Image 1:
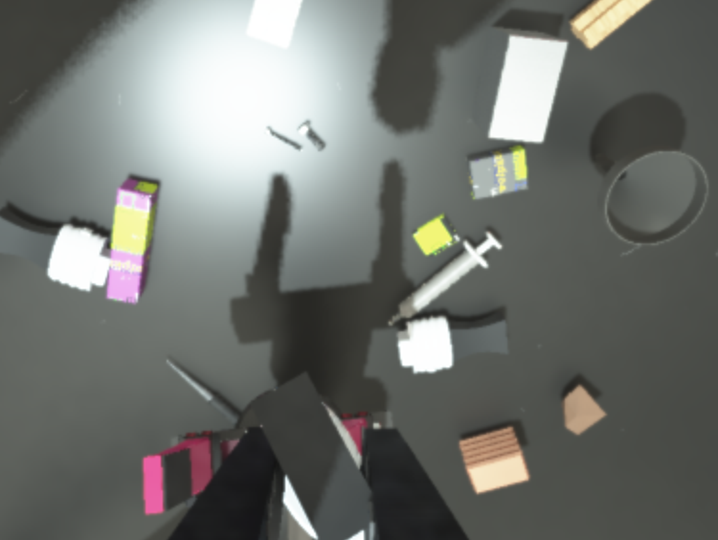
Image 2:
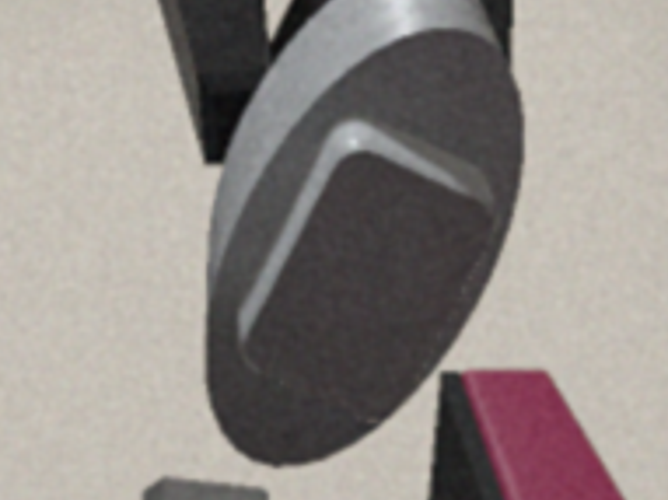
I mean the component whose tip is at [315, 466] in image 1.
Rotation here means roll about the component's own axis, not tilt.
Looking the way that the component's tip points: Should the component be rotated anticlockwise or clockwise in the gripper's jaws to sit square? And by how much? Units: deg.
30° clockwise

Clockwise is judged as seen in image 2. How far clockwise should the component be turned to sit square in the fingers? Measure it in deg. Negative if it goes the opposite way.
-30

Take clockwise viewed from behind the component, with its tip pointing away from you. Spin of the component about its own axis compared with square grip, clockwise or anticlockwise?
anticlockwise
